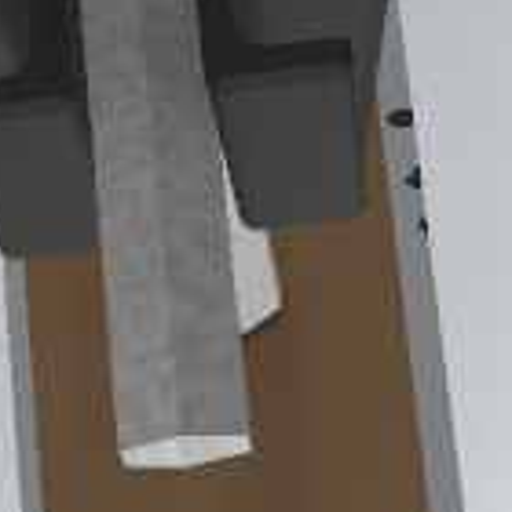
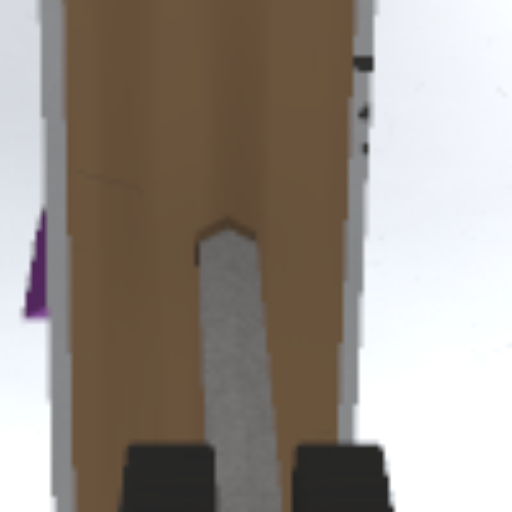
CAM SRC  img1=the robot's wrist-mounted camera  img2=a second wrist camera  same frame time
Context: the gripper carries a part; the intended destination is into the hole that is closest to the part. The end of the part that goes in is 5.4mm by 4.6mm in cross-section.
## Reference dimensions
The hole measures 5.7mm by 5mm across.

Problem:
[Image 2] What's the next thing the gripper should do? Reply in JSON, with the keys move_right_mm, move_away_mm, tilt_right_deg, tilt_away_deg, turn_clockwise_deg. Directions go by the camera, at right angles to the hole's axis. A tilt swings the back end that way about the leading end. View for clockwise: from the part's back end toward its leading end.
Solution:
{"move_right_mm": -0.1, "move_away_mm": 0.0, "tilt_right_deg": 0, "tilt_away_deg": 0, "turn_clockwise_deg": 0}

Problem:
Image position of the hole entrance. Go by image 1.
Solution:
(240, 299)

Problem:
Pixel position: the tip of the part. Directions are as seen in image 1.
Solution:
(239, 291)

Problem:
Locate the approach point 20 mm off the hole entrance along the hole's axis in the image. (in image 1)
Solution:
(215, 209)

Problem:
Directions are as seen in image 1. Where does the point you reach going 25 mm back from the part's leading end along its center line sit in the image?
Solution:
(208, 172)

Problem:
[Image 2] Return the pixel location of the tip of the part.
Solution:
(227, 258)

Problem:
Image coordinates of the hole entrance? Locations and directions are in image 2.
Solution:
(226, 249)

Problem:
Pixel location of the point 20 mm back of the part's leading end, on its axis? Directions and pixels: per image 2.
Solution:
(234, 362)

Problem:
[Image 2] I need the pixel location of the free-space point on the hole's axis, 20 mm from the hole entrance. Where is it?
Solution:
(232, 352)

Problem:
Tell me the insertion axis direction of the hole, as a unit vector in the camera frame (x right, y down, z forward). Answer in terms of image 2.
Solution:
[0.00, -0.52, 0.85]

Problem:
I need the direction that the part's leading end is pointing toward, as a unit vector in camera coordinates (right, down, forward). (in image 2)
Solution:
[0.00, -0.52, 0.85]

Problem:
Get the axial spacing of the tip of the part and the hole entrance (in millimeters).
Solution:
2

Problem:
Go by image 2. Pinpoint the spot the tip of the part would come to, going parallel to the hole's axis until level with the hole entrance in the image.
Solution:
(227, 249)

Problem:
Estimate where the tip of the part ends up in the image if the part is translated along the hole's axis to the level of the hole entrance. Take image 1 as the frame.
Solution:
(241, 299)
